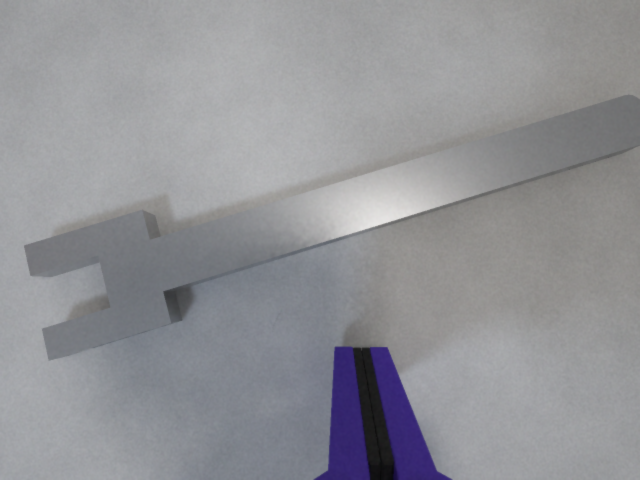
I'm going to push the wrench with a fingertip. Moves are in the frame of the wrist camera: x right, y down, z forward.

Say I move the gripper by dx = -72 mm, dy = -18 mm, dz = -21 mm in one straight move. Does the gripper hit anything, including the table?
No.
